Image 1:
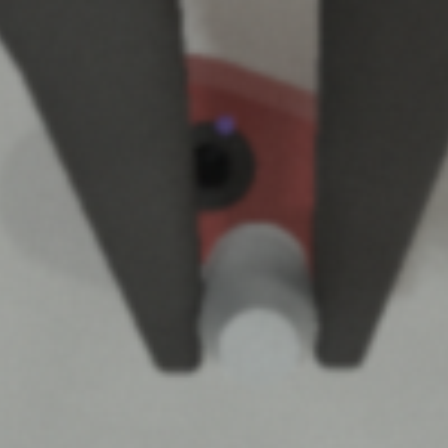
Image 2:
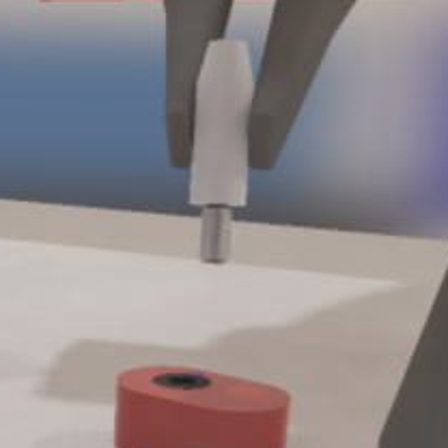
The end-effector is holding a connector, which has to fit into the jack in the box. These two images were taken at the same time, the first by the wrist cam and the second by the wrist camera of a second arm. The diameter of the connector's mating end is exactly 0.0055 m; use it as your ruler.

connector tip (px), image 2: (213, 264)
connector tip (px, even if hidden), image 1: (256, 251)
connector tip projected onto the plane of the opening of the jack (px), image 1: (248, 176)
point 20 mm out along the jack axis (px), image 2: (188, 280)
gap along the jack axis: 23.8 mm

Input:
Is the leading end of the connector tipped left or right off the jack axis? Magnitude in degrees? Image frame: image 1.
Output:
1° right

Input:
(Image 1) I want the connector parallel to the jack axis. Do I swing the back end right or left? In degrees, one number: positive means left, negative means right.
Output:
-1

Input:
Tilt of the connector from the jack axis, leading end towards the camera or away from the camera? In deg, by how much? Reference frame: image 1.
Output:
11° away

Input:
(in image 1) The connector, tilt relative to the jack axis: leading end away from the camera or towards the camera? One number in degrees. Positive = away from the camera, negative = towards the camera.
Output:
11
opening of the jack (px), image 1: (208, 167)
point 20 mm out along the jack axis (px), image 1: (210, 227)
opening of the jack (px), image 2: (181, 381)

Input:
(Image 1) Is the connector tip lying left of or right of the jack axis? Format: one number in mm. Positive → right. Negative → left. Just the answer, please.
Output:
4.8

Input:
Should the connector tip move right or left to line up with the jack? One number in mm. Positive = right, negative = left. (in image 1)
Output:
-4.8

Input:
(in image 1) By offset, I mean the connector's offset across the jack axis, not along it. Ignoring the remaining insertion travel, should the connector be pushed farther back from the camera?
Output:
No.

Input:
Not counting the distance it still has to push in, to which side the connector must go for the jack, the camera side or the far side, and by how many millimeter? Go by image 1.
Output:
To the camera side, 1.6 mm.
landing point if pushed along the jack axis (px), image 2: (205, 385)
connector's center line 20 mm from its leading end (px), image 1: (257, 294)

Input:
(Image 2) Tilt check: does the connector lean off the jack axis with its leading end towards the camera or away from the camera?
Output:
towards

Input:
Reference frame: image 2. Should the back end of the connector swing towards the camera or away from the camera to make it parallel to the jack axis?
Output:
towards
